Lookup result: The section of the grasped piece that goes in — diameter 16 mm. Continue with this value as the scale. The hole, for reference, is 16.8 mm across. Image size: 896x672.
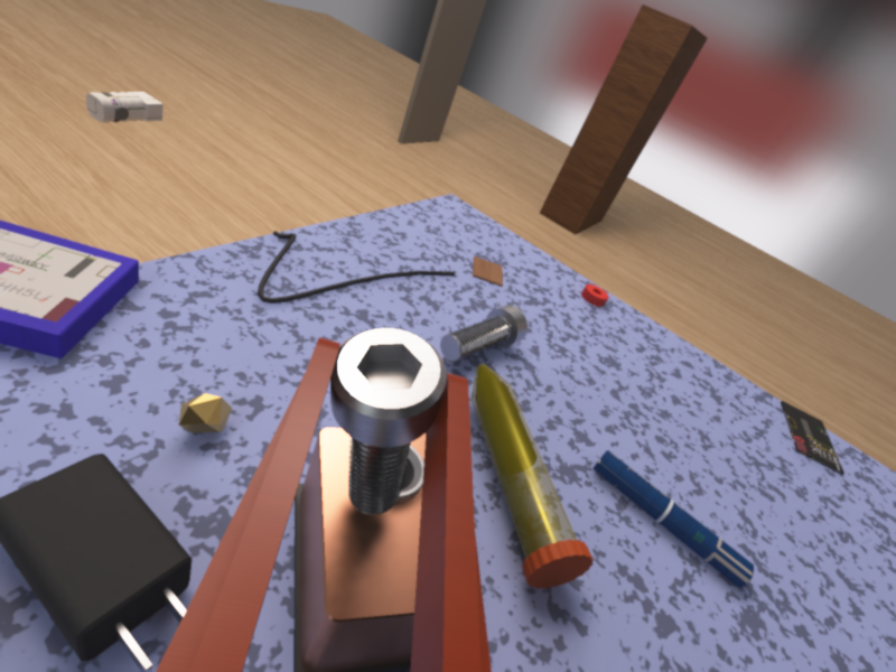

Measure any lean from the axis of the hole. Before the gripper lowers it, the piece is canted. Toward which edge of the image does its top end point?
Left
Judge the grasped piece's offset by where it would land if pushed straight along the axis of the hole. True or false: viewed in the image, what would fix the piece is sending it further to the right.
True
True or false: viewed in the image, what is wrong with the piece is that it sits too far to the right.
False
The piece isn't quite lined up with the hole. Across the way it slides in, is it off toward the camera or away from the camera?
toward
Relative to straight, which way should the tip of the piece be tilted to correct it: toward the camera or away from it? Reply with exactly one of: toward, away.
toward
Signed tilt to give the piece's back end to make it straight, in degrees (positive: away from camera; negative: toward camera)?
+13°
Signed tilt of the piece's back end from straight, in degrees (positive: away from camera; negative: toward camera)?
-13°
